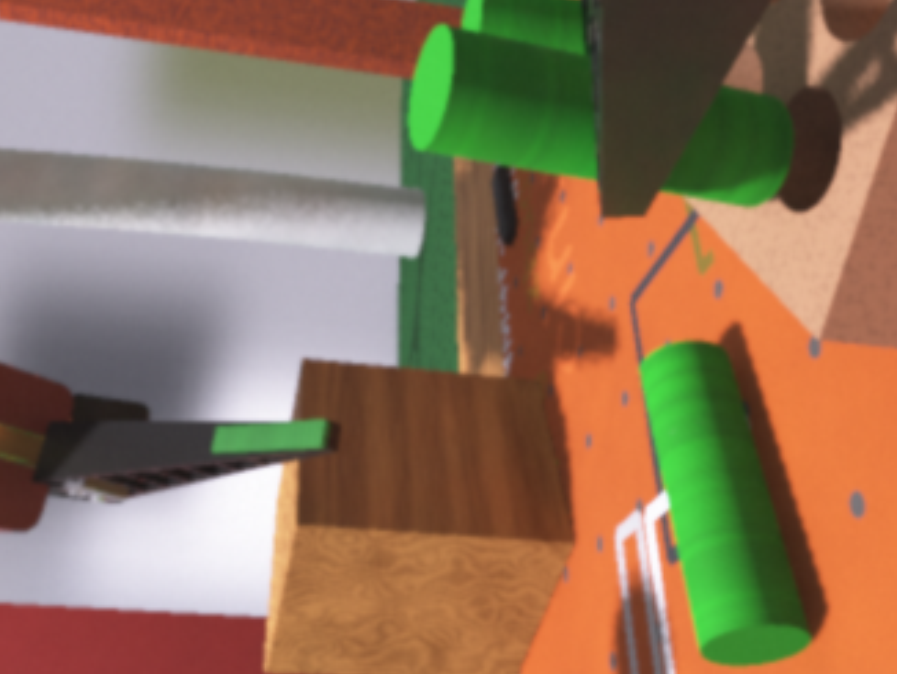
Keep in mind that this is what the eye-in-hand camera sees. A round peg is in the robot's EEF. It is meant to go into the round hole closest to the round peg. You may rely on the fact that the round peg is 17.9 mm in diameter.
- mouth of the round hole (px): [804, 148]
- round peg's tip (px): [755, 150]
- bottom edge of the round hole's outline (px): [794, 212]
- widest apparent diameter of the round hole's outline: 129 px
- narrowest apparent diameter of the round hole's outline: 68 px
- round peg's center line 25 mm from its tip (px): [613, 123]
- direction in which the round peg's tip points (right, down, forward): [0.94, 0.17, 0.30]
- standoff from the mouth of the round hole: 3.1 mm
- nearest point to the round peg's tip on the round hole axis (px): [785, 146]
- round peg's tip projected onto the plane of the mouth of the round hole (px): [774, 153]
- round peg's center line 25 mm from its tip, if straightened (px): [603, 129]

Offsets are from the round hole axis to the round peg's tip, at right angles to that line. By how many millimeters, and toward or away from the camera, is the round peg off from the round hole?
8.7 mm away from the camera.

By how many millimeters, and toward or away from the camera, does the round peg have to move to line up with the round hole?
8.7 mm toward the camera.

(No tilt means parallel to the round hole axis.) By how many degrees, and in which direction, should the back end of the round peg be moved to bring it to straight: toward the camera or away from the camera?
8°, away from the camera

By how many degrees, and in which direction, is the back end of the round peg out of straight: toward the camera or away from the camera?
8°, toward the camera

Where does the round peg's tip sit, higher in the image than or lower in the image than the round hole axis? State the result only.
lower

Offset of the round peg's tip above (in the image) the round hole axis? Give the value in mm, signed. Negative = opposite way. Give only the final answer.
-1.3

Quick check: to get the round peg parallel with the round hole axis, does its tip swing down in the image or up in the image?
up

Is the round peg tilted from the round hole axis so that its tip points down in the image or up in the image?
down
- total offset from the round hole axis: 8.8 mm
